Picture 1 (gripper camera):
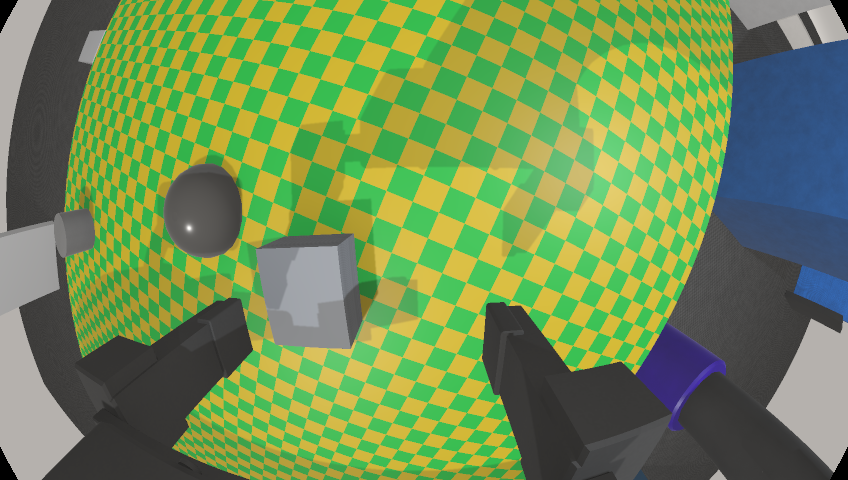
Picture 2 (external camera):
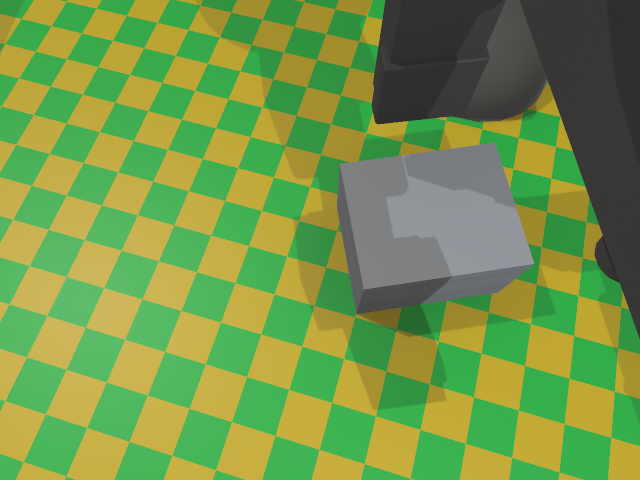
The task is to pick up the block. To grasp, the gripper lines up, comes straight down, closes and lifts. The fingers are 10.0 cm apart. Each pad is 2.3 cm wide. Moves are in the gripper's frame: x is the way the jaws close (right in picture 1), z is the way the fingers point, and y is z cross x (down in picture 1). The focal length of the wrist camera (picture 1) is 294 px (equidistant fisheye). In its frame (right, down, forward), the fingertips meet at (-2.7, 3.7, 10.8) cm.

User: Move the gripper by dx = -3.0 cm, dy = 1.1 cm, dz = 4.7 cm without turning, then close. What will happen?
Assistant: It's held firmly, and lifts cleanly.

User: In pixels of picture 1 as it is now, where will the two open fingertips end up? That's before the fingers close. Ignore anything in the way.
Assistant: (250, 303) and (412, 309)

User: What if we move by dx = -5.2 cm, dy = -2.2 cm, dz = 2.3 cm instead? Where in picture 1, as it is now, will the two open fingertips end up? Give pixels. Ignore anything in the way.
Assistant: (190, 262) and (358, 264)

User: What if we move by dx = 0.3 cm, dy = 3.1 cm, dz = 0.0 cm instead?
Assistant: (268, 383) and (484, 392)

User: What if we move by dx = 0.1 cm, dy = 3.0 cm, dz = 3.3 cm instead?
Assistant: (290, 347) and (470, 352)

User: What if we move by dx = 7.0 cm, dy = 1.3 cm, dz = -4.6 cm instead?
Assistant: (402, 451) and (681, 395)

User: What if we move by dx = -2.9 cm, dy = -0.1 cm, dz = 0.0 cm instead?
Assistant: (201, 316) and (409, 332)

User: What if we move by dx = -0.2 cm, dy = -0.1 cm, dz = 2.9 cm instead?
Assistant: (272, 299) and (469, 301)

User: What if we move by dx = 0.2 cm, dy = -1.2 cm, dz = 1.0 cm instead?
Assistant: (257, 292) and (486, 295)

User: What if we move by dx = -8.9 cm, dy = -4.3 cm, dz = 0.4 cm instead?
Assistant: (126, 232) and (258, 226)
